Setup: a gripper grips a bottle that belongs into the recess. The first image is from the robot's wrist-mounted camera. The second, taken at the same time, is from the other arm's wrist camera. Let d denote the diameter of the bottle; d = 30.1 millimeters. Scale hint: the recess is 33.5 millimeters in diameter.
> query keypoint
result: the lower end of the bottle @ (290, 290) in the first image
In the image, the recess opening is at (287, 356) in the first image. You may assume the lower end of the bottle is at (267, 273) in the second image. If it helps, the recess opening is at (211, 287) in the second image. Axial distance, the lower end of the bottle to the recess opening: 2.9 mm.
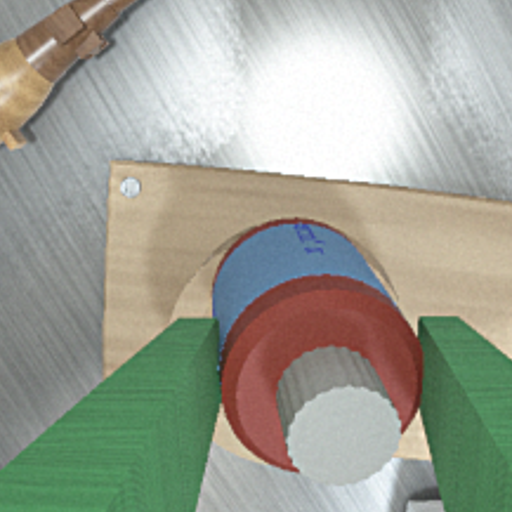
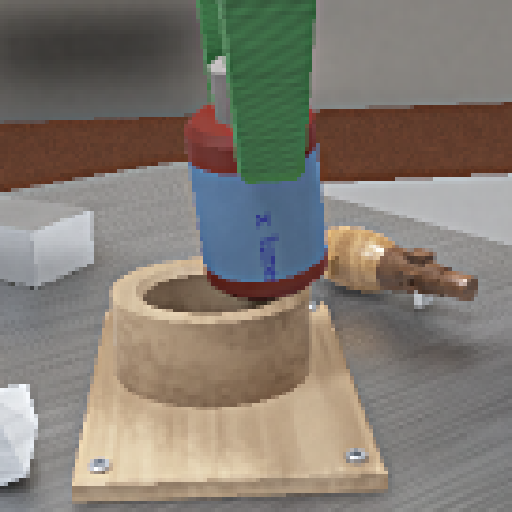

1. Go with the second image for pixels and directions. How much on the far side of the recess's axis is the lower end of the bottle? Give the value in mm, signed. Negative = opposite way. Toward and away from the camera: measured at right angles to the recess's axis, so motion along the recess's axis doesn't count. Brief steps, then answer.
The second image: leading end at (267, 273), recess at (211, 287)
The first image: leading end at (290, 290), recess at (287, 356)
Let g be the gap along the axis, d the offset away from the second image's camera, and s the offset to the right in the second image
s ≈ 14.0 mm
In the second image it looks 3.1 mm out along the axis: 0.95 g + 0.32 d - 0.01 s = 3.1
In the first image it looks -1.2 mm across the axis (right is positive): -1.0 d + 0.01 s = -1.2
Solving: g = 3.0 mm, d = 1.3 mm
So: 1.3

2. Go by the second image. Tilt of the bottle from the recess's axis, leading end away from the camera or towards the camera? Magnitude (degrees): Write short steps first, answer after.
If it were straight, the bottle would be seen about 72° from end-on
It's seen about 61° from end-on
Its back end leans 72 - 61 = 11° towards the camera, so its leading end points away from the camera
So: Away, 11 degrees
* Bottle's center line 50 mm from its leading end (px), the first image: (339, 423)
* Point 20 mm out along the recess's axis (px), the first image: (283, 391)
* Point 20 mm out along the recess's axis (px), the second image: (209, 208)
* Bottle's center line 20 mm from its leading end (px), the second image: (258, 200)
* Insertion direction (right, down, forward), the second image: [0.02, 0.94, 0.33]
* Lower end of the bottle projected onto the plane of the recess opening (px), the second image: (267, 284)
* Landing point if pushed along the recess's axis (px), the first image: (290, 287)
